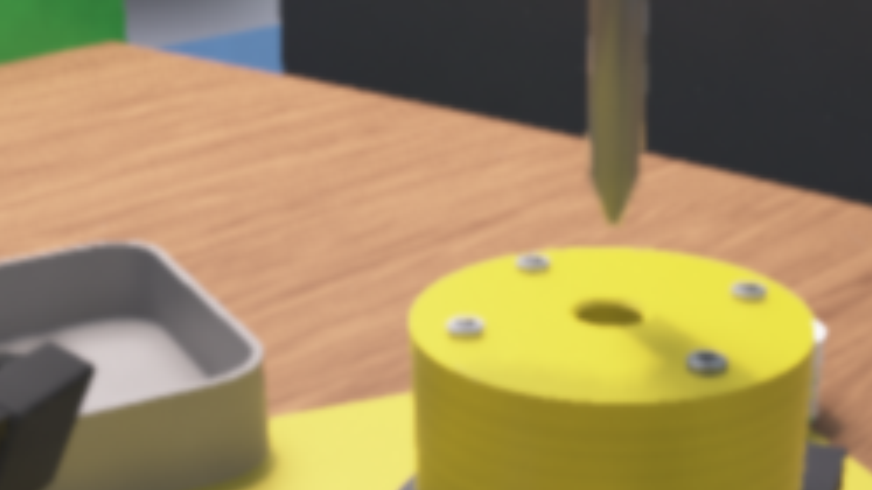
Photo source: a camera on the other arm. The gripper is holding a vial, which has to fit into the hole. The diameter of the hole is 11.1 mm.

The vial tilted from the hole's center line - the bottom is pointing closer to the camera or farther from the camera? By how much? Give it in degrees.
0°
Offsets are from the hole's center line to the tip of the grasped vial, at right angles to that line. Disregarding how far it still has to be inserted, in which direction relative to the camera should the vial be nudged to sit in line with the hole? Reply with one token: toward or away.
toward
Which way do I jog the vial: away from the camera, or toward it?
toward
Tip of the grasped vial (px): (613, 226)
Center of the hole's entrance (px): (609, 311)
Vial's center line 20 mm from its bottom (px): (616, 101)
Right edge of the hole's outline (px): (645, 312)
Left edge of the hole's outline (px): (574, 310)
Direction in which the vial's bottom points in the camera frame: [-0.01, 0.92, 0.39]
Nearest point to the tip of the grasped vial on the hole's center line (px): (611, 233)
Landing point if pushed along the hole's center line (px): (611, 303)
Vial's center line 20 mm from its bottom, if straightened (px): (616, 101)
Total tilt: 0°
